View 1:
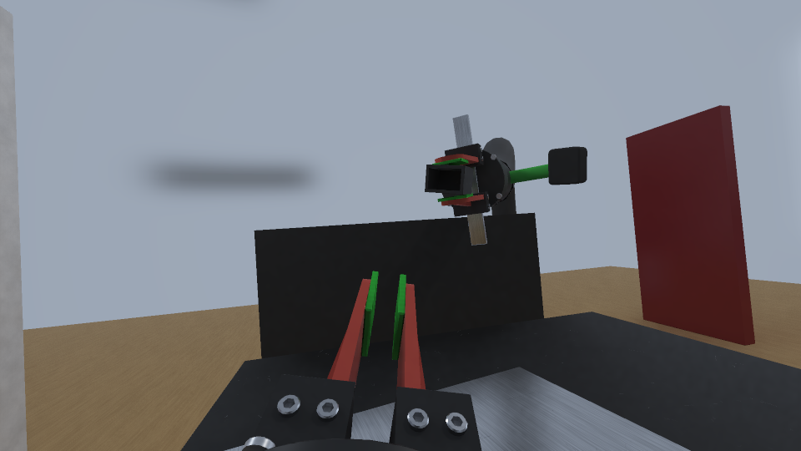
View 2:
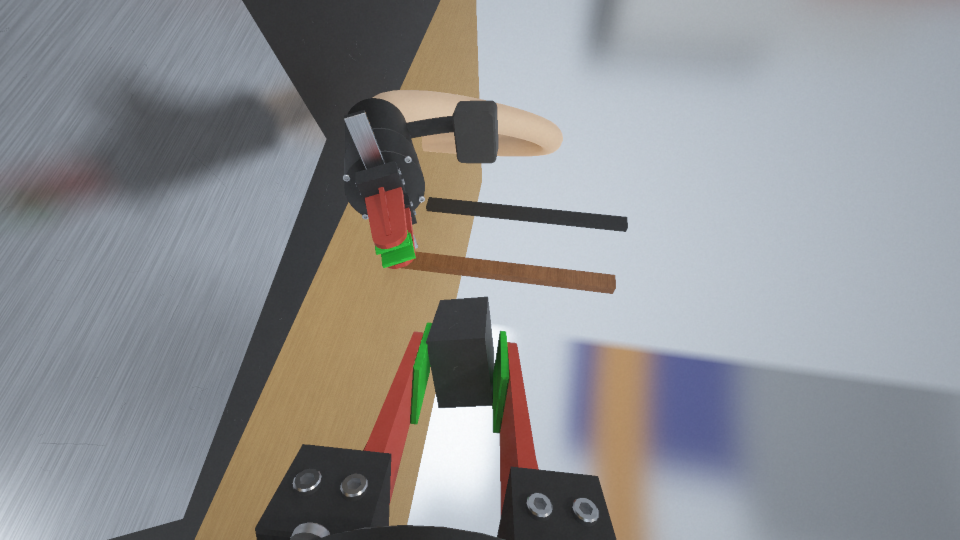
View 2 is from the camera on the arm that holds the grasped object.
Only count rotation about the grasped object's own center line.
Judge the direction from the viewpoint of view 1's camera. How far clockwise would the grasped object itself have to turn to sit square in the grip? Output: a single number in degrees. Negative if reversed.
-13
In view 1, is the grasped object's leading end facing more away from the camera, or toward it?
Toward
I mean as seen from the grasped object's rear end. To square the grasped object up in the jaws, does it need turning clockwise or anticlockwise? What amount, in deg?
Clockwise, 13 degrees
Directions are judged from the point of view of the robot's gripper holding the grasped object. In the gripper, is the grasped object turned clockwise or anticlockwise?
Anticlockwise
